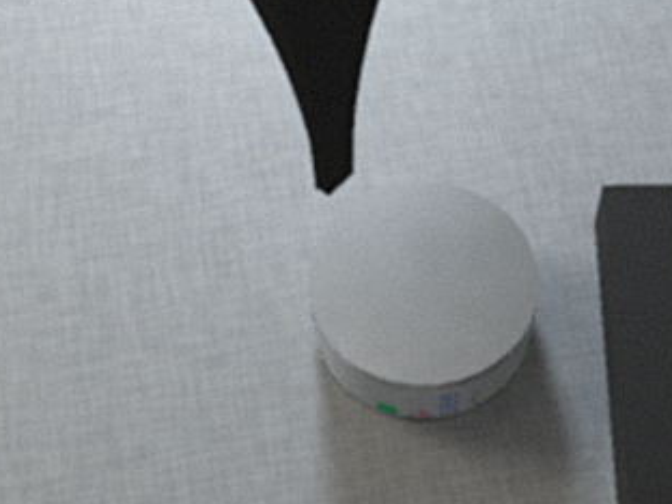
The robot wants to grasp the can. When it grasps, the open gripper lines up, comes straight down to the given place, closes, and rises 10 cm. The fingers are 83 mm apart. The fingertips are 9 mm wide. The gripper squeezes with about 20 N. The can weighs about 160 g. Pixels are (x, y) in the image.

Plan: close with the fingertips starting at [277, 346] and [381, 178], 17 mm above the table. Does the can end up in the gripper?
No
